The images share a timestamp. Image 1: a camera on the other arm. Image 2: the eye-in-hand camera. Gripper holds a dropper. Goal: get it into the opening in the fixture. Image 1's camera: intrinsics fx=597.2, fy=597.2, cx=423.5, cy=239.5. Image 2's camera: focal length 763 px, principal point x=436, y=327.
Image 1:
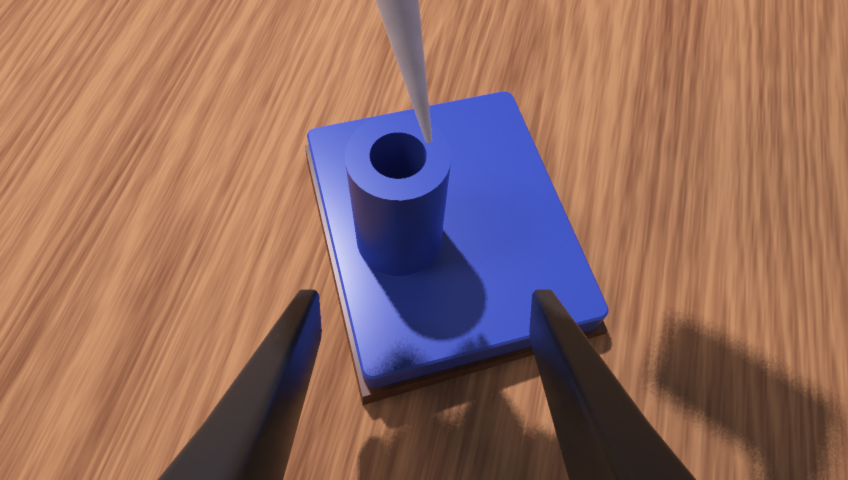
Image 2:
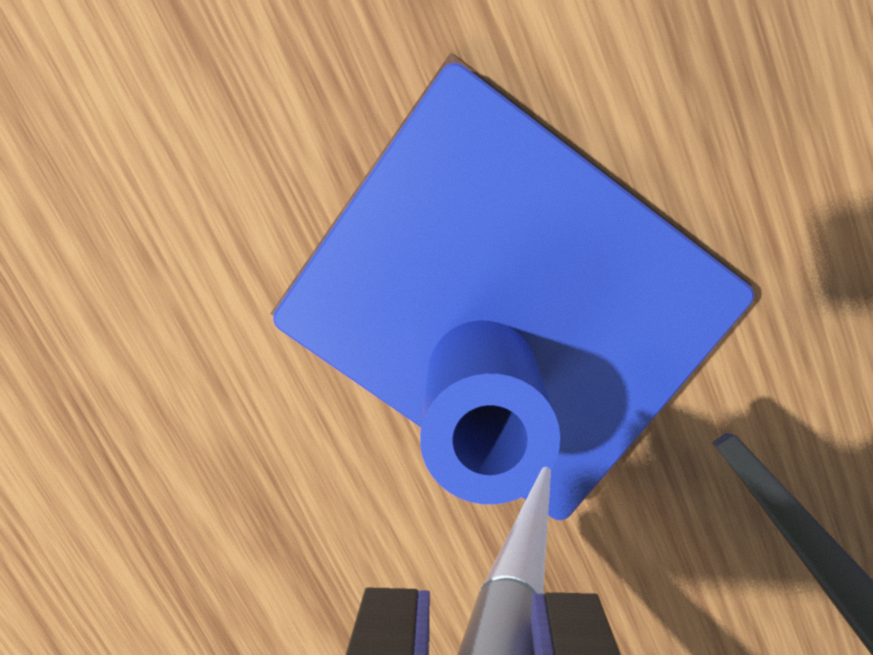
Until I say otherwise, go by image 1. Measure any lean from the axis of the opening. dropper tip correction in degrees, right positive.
-11

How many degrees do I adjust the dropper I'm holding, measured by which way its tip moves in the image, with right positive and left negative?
-11°

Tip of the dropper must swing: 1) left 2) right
1

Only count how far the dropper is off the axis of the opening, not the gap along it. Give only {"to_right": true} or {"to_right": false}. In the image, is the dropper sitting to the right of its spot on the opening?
{"to_right": true}

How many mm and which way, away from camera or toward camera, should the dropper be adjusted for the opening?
6.0 mm away from the camera.

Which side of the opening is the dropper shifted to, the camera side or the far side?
The camera side, 6.0 mm.

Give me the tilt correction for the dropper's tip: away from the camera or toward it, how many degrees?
Away from the camera, 7°

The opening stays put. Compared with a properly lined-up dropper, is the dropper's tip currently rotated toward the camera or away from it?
The tip is rotated 7° toward the camera.
